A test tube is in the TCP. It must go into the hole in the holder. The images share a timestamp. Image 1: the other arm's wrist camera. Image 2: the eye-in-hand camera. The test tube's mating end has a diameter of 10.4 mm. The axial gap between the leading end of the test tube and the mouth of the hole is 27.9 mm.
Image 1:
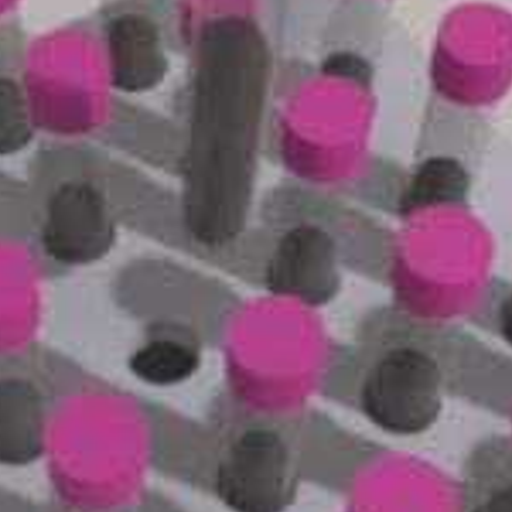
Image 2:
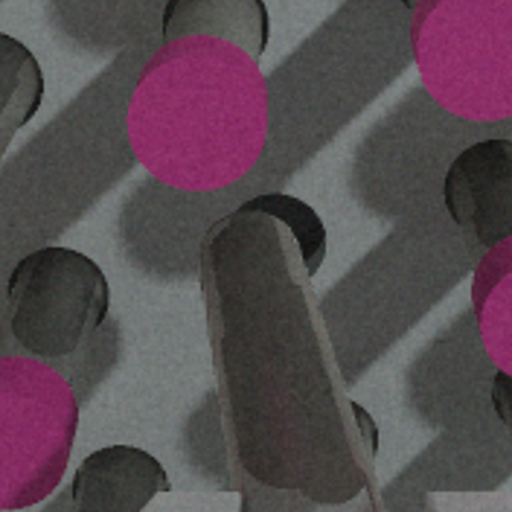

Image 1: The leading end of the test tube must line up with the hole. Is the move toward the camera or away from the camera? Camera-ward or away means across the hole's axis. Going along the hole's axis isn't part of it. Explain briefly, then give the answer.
Image 1: leading end at (214, 223), hole at (163, 351)
Image 2: leading end at (248, 256), hole at (275, 242)
Let g be the gap along the axis, d the offset away from image 1's camera, and s the offset to the right in image 1
s ≈ 6.9 mm
In image 1 it looks 18.4 mm out along the axis: 0.51 g + 0.86 d - 0.02 s = 18.4
In image 2 it looks -2.7 mm across the axis (right is positive): -0.95 d + 0.31 s = -2.7
Solving: g = 27.8 mm, d = 5.1 mm
=> Toward
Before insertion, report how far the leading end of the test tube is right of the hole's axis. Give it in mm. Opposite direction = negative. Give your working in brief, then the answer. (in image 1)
Leading end at (214, 223), hole at (163, 351)
Gap along the axis ≈ 27.9 mm
Pushed straight in, it lands at (208, 325)
Its miss has a component of 43.6 px right
Scale that way ≈ 6.31 px/mm
Offset = 43.6 / 6.31 = 6.9 mm
=> 6.9
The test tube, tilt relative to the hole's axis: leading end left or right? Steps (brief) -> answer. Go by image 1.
Leading end at (214, 223)
30 mm back along its center line: (228, 103)
If it were straight, that would be at (222, 84)
The difference has a component of 6.9 px right
At about 7.97 px/mm, that's 6.9 / 7.97 = 0.9 mm
Its rear end leans asin(0.9 / 30) = 2° that way, so its leading end points left
=> Left
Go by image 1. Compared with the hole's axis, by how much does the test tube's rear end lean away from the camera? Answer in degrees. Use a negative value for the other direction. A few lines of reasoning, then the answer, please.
Leading end at (214, 223)
30 mm back along its center line: (228, 103)
If it were straight, that would be at (222, 84)
The difference has a component of 18.3 px toward the camera
At about 6.13 px/mm, that's 18.3 / 6.13 = 3.0 mm
Its rear end leans asin(3.0 / 30) = 6° that way, so its leading end points away from the camera
=> -6
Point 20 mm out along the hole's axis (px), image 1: (164, 281)
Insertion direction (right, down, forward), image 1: [0.01, 0.52, 0.86]
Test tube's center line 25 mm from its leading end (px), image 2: (271, 353)
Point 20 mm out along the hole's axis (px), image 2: (273, 304)
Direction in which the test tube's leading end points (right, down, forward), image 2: [-0.12, -0.34, 0.93]
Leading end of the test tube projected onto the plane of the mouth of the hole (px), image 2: (253, 175)
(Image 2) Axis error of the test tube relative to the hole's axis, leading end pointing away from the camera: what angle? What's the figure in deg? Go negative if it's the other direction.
0
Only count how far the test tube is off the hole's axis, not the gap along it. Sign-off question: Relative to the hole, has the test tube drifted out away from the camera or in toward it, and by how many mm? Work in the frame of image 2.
In toward the camera, 8.1 mm
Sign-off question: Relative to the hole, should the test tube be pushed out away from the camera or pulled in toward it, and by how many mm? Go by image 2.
Out away from the camera, 8.1 mm
